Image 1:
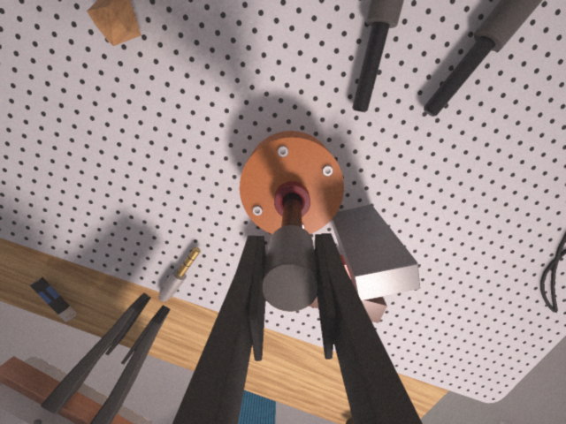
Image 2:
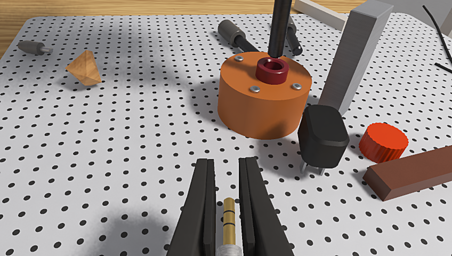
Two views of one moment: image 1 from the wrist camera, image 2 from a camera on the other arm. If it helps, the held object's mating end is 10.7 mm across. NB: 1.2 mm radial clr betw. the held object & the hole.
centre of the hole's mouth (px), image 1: [292, 202]
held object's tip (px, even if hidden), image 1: [292, 206]
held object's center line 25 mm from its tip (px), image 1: [292, 222]
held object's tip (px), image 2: [274, 55]
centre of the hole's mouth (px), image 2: [273, 64]
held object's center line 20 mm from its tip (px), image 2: [279, 27]
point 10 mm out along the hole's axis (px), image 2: [275, 51]
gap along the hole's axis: 6.8 mm
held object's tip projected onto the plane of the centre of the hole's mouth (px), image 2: [273, 64]
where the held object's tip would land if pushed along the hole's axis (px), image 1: [292, 202]

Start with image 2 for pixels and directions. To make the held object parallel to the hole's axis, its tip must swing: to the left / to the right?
left

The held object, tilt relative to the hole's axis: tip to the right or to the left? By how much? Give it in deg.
right, 3°
